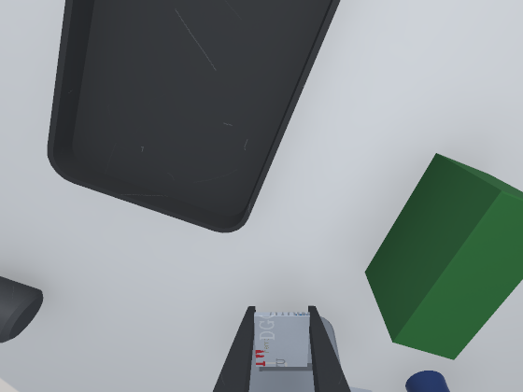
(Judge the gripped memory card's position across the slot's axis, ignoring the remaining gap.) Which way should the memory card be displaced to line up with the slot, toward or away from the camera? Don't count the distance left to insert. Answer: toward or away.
away
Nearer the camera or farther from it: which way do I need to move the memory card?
Farther from it.
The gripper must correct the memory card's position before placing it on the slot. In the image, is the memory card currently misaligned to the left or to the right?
To the left
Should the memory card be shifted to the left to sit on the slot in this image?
No
